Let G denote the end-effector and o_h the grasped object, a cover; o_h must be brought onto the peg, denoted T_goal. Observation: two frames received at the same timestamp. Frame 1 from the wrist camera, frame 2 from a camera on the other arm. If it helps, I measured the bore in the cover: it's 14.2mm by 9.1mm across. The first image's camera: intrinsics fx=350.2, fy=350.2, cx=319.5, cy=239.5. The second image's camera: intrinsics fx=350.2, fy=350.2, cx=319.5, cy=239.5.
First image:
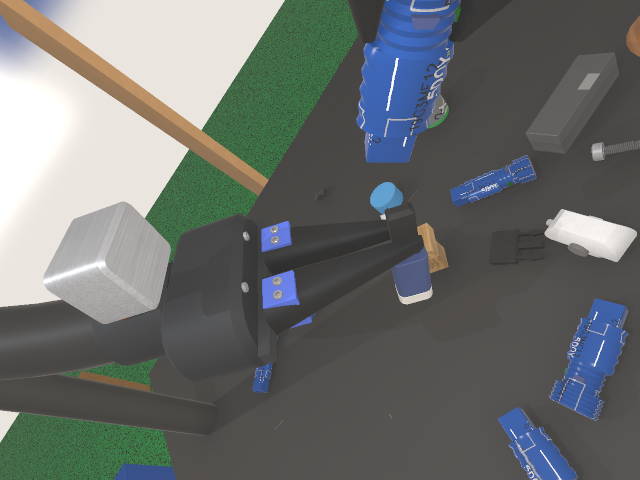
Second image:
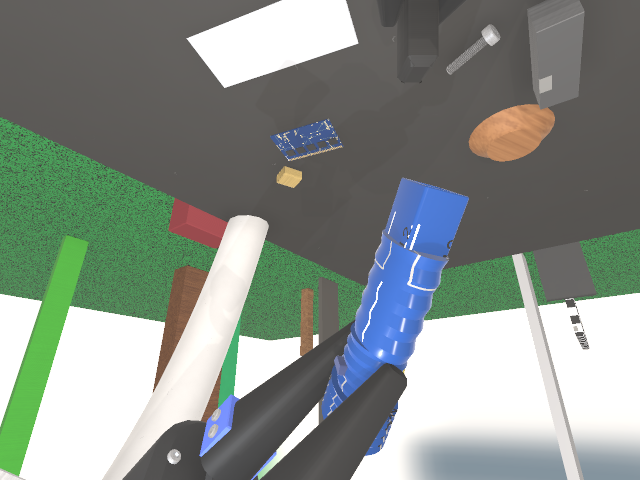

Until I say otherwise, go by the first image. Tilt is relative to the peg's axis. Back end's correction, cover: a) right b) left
b

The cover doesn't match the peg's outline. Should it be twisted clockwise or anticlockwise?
anticlockwise

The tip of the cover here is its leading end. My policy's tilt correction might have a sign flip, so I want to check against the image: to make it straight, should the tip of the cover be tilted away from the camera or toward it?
The tip should be tilted toward the camera.

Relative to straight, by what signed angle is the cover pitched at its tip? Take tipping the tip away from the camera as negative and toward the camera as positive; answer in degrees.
-13°

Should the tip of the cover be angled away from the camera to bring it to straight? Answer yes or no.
no

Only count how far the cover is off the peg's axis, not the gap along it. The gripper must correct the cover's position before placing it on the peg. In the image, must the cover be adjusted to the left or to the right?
To the right

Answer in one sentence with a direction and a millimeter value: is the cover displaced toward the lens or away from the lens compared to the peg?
It is displaced 4.6 mm away from the lens.

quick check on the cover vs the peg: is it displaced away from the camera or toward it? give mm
away from the camera, 4.6 mm

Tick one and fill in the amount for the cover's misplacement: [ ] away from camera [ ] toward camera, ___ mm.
Away from camera, 4.6 mm
